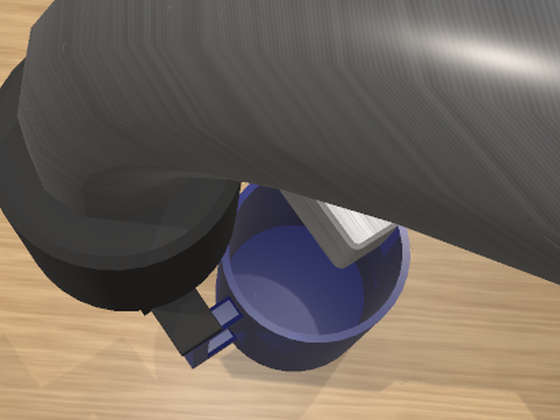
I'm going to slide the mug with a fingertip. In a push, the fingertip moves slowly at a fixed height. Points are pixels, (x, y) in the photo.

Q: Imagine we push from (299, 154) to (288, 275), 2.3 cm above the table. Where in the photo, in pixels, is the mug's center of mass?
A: (291, 284)

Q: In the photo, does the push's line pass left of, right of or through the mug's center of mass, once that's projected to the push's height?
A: Through it

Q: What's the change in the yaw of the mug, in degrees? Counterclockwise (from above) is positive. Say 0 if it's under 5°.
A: 0
